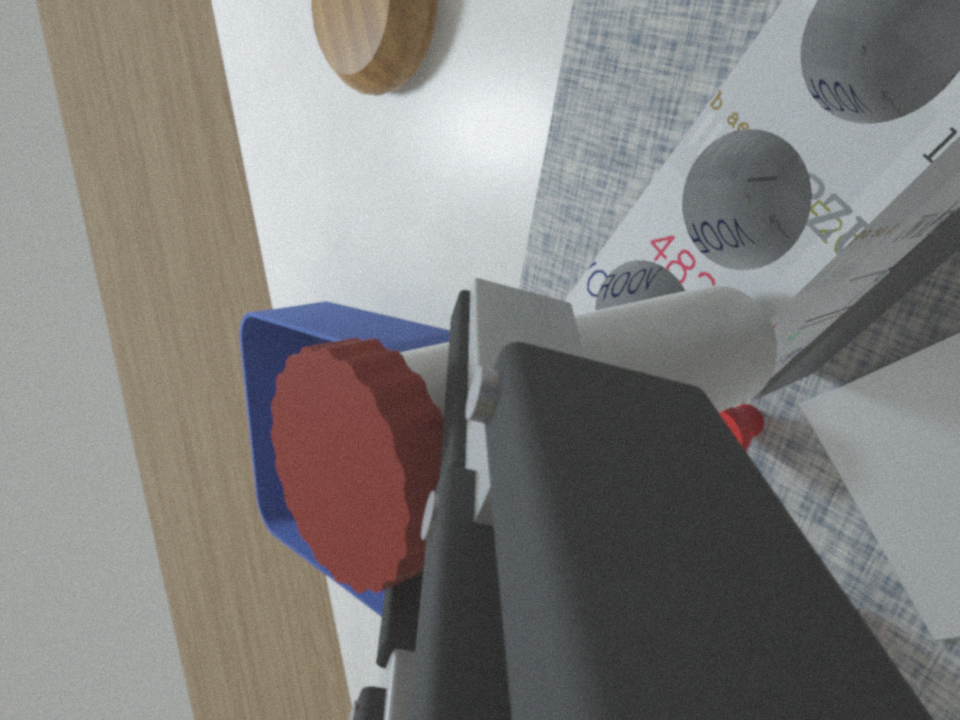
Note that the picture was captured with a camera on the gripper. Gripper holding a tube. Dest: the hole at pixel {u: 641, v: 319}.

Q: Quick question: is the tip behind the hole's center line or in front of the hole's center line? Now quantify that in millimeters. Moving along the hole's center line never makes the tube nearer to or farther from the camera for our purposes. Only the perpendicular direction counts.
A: in front, 22 mm
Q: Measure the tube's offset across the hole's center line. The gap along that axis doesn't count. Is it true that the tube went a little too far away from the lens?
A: No
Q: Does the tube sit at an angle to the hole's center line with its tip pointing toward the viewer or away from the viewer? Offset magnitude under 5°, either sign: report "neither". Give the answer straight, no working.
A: neither
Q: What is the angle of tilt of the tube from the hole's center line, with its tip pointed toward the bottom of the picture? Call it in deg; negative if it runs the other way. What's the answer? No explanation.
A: 0
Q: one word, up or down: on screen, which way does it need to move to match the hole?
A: up
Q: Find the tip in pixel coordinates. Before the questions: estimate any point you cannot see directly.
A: [720, 344]
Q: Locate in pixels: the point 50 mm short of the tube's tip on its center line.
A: [571, 393]
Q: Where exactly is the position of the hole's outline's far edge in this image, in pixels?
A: [597, 333]
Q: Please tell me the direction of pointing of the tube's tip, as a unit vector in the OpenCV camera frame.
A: [0.73, -0.18, 0.66]
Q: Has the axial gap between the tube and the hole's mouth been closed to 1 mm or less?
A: no
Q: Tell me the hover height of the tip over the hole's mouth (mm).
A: 5 mm
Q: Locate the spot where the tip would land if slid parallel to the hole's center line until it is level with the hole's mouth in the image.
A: [732, 341]
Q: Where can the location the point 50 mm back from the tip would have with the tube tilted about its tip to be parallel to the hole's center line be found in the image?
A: [569, 394]
